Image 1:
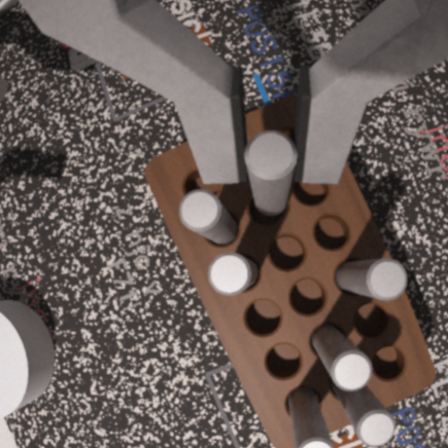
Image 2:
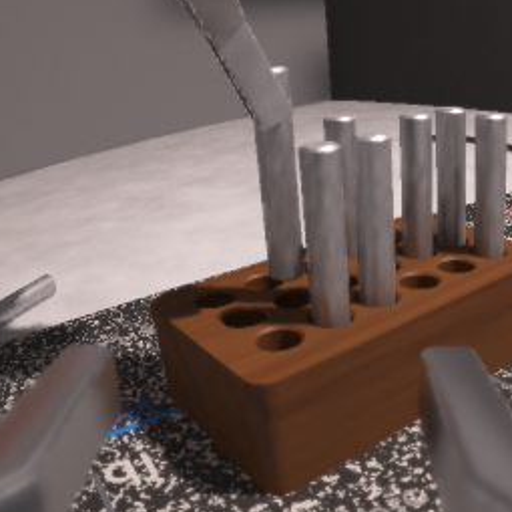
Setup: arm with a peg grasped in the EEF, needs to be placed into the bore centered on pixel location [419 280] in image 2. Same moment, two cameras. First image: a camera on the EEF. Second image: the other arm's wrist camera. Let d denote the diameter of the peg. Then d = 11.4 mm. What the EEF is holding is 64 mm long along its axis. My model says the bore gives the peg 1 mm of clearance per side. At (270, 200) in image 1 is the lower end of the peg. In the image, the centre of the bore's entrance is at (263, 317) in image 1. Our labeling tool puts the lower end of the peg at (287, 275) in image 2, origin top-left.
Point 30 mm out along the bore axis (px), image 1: (261, 328)
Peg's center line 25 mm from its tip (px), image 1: (270, 187)
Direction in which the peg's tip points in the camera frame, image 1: [0.00, -0.11, 0.99]
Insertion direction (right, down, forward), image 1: [0.00, -0.11, 0.99]
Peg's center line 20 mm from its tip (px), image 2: (281, 214)
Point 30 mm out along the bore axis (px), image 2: (418, 192)
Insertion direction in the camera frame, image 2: [0.07, 0.90, 0.44]
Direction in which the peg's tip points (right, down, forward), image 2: [0.07, 0.90, 0.44]
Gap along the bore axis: 7.3 mm
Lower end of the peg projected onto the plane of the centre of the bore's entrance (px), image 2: (289, 296)
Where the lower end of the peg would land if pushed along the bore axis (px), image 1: (270, 203)

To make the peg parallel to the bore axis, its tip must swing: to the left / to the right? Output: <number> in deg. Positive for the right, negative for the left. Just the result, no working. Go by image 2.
0

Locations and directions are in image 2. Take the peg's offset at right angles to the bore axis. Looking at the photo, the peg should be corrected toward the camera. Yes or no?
No

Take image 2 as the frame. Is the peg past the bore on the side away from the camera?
No

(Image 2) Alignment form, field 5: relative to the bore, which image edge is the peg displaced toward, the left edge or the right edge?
Left edge

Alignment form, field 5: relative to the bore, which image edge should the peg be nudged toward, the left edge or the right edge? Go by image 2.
Right edge
